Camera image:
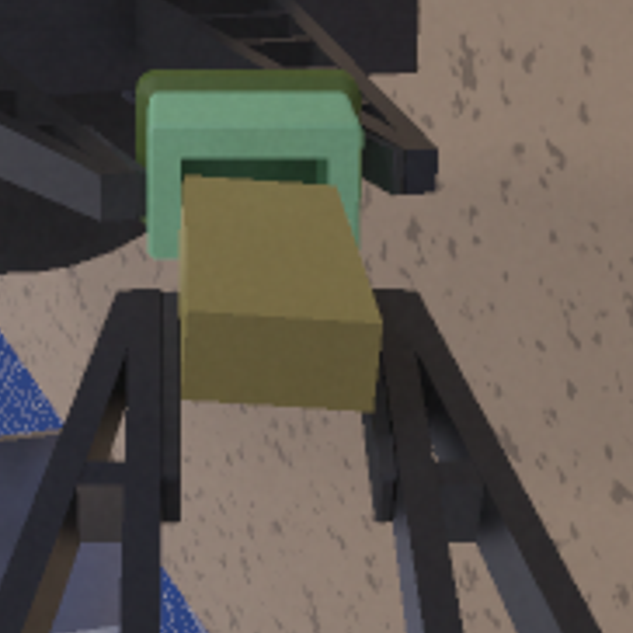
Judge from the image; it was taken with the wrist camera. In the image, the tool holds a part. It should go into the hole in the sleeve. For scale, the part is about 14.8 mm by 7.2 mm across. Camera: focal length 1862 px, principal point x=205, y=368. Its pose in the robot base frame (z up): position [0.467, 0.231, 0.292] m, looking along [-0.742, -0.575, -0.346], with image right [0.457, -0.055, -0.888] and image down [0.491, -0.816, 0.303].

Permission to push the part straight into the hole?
Not yet. Roll the part 4° anticlockwise, as seen from its tail end. Shift the part 0.0007 m toward the bottom of the picture. Then guide it straight in.
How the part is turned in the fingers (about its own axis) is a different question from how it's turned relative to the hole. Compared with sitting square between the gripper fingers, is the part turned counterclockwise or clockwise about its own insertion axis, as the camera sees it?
Clockwise
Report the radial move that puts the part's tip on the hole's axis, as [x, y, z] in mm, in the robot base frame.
[0.3, -0.7, -0.1]
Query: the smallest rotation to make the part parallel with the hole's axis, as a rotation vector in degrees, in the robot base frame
[0, 0, 0]
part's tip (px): x=257, y=216
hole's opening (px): x=254, y=193
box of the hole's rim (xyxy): [181, 157, 328, 228]
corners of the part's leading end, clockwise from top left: x=183, y=175, x=336, y=185, x=329, y=256, x=178, y=246
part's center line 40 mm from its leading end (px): x=279, y=352
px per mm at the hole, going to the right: 9.7
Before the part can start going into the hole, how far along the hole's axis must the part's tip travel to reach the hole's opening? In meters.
Hard to tell when looking along the axis: about 0.0000 to 0.0160 m. A side view would settle it.
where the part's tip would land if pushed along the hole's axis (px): x=252, y=186
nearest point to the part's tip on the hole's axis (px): x=259, y=223
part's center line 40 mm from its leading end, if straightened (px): x=279, y=352
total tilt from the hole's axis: 0°
